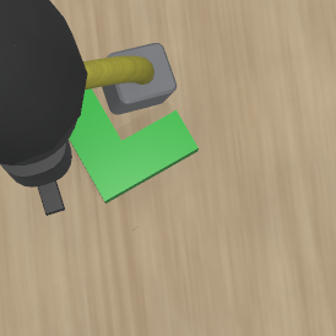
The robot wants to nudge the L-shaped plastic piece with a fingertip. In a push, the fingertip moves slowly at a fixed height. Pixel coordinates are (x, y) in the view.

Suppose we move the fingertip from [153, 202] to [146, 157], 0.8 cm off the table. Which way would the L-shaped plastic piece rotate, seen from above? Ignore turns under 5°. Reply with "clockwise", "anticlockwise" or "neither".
anticlockwise
